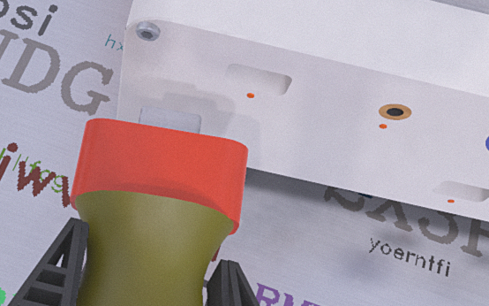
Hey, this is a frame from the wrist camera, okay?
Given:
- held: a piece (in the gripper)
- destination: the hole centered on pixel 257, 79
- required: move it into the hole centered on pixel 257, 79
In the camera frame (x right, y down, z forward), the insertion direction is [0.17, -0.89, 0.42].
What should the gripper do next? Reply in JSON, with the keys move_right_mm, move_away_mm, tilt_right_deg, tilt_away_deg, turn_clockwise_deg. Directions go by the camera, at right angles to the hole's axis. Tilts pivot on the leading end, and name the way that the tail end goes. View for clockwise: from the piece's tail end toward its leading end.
{"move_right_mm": 18.7, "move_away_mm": 4.0, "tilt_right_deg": -2, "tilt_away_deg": -4, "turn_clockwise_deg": 2}
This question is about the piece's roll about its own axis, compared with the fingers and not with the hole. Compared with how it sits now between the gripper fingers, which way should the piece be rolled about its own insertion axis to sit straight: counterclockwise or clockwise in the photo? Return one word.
clockwise
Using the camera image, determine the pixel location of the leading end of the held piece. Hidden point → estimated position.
[171, 116]
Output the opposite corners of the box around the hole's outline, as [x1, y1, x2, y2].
[222, 61, 294, 96]
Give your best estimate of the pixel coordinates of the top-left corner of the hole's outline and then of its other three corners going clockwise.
[229, 61], [294, 77], [283, 96], [222, 82]
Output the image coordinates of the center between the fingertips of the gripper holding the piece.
[150, 253]
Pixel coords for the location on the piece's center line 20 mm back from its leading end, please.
[157, 197]
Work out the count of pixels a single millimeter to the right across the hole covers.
4.0
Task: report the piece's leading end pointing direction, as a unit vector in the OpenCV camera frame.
[0.14, -0.92, 0.36]
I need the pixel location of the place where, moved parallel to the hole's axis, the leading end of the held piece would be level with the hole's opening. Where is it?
[184, 57]
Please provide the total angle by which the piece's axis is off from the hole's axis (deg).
4
